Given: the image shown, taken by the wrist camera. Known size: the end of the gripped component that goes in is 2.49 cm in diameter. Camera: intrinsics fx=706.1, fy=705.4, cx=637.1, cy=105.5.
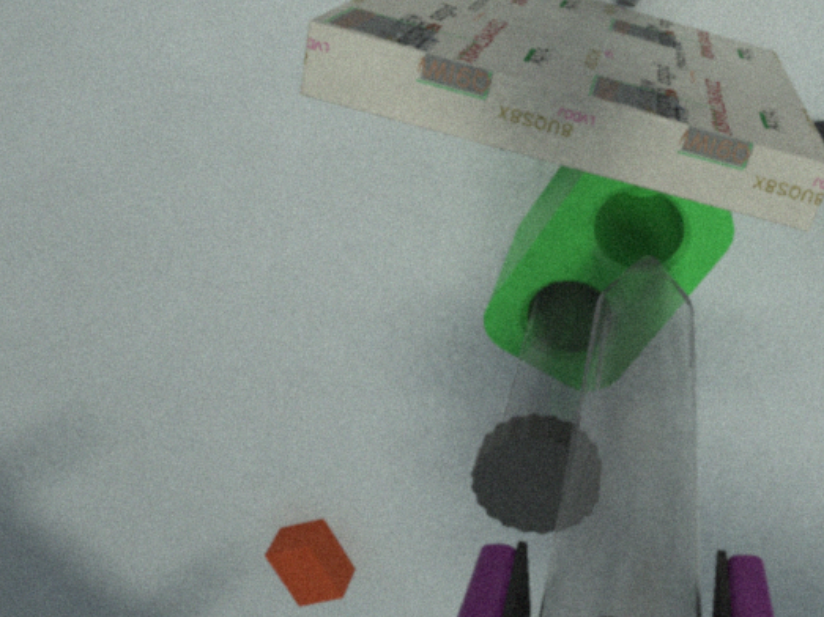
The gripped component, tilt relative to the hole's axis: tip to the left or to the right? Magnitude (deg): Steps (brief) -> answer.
Tip at (648,265)
50 mm back along its center line: (638,396)
If it were straight, that would be at (643,394)
The difference has a component of 4.8 px to the left
At about 4.66 px/mm, that's 4.8 / 4.66 = 1.0 mm
Its tail end leans asin(1.0 / 50) = 1° that way, so its tip points to the right
Answer: 1° right
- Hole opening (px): (638,232)
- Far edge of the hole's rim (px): (636,272)
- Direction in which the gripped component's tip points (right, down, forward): [0.06, -0.35, 0.93]
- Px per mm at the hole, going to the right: 3.3
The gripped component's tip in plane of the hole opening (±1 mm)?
No
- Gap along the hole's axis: 18.2 mm
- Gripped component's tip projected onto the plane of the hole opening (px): (650,232)
